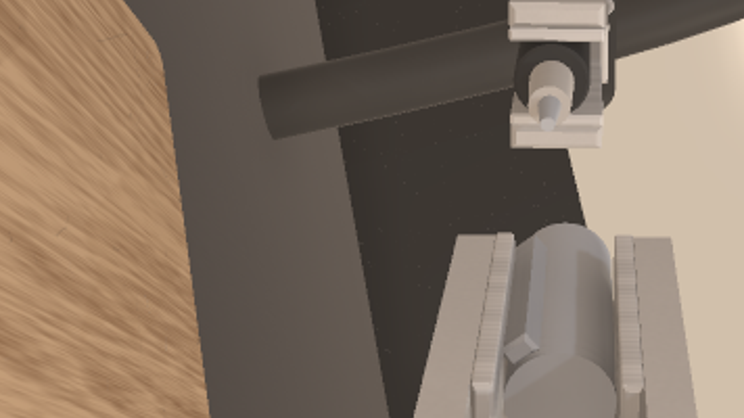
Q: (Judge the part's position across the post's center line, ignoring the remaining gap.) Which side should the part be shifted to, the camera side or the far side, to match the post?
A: The camera side, 4.5 mm.
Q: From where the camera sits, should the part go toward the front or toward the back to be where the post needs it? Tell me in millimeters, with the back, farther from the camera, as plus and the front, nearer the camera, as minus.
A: -4.5 mm
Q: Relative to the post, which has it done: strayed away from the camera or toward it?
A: away
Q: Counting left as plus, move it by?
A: 4.0 mm
